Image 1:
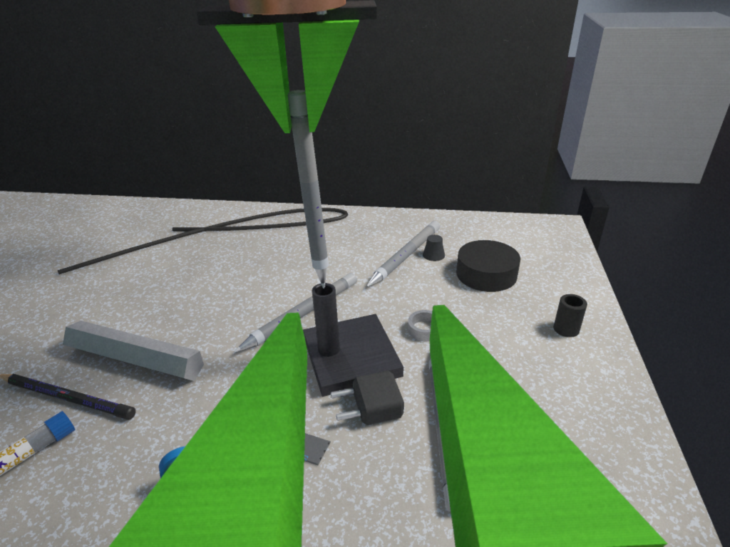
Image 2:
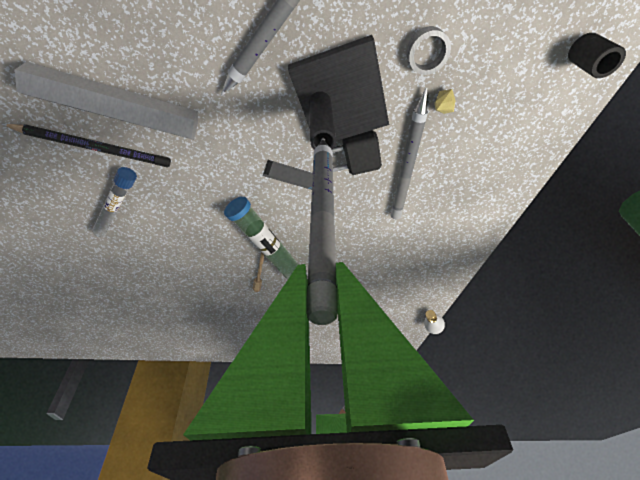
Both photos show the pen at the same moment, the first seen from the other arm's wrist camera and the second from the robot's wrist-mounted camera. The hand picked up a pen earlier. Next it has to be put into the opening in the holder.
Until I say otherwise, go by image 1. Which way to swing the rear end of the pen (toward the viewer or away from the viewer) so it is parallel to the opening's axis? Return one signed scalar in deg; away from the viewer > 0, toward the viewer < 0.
-3.7

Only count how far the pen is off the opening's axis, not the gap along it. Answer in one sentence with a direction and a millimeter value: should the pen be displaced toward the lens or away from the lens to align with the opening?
It should be displaced 2 mm toward the lens.

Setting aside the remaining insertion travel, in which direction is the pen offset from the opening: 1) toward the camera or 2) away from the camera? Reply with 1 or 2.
2
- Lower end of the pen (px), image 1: [323, 287]
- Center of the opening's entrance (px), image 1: [323, 289]
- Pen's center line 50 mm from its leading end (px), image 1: [314, 221]
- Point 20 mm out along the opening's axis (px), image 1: [321, 265]
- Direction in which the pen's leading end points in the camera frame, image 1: [0.07, 0.85, 0.52]
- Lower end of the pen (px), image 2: [323, 139]
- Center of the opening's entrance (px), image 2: [323, 141]
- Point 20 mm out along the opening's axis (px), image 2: [324, 160]
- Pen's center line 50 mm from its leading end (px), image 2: [322, 185]
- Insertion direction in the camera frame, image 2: [-0.04, -0.73, 0.68]
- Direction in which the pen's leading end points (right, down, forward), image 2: [0.01, -0.69, 0.72]
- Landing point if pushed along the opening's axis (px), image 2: [323, 138]
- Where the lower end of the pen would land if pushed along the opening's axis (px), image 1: [323, 287]
